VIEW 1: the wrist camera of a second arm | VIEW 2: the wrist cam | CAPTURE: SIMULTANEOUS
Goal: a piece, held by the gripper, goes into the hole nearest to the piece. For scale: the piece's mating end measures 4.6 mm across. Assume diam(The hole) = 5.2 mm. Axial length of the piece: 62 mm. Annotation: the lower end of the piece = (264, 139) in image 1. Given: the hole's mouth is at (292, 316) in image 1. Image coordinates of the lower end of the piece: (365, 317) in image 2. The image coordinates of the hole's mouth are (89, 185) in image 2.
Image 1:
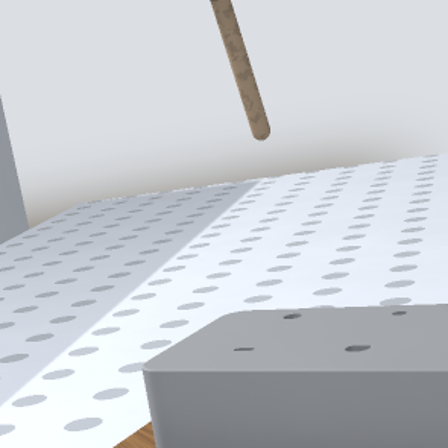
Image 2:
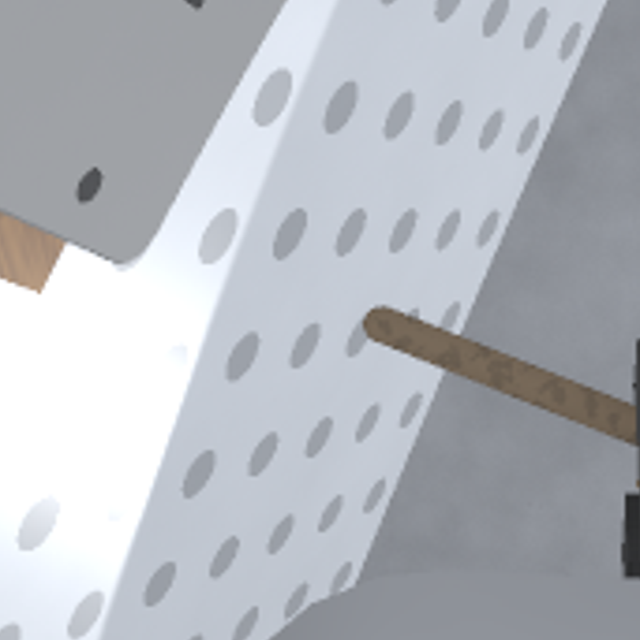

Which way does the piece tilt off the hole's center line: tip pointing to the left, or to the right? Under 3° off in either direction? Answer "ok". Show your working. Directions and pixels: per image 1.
Tip at (264, 139)
30 mm back along its center line: (224, 12)
If it were straight, that would be at (247, 6)
The difference has a component of 24.0 px to the left
At about 4.25 px/mm, that's 24.0 / 4.25 = 5.6 mm
Its back end leans asin(5.6 / 30) = 11° that way, so its tip points to the right
Answer: right
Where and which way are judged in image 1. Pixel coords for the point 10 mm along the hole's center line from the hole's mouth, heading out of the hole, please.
(288, 278)
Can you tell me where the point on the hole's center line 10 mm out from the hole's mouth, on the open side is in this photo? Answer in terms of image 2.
(143, 214)
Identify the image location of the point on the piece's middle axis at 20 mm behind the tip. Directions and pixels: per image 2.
(511, 376)
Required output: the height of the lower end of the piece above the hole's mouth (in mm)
44.9 mm
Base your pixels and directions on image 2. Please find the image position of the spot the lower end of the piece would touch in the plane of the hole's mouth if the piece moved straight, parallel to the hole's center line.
(99, 178)
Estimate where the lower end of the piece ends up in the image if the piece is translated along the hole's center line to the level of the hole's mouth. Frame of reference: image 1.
(285, 318)
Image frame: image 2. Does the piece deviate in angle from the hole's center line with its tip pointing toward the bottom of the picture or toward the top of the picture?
down
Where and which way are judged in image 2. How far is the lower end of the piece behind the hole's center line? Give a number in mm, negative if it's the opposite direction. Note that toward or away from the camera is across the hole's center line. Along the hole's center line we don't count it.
1.4
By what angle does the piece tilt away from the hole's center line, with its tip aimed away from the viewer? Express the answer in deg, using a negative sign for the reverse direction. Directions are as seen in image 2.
-9
